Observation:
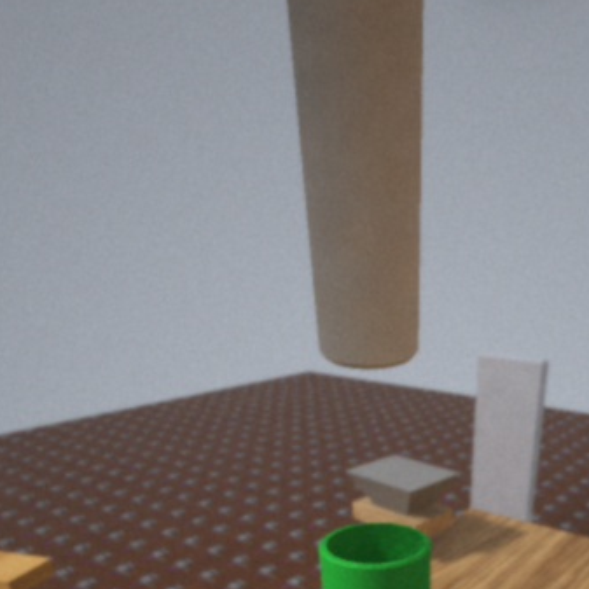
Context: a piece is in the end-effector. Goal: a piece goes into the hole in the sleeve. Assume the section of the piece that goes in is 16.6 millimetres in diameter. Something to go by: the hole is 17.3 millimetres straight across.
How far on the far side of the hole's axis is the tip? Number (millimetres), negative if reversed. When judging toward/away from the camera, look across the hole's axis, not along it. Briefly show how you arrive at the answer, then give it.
Tip at [369, 353], hole at [375, 542]
Gap along the axis ≈ 29.4 mm
Pushed straight in, it lands at [376, 518]
Its miss has a component of 24.0 px to the far side
Scale that way ≈ 2.09 px/mm
Offset = 24.0 / 2.09 = 11.5 mm
So: 11.5

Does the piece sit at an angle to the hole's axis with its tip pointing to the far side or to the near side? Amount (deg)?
Far side, 11°
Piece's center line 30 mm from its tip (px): [360, 123]
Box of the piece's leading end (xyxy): [324, 339, 413, 369]
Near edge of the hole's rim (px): [376, 563]
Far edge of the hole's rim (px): [374, 523]
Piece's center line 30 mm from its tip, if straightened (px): [359, 126]
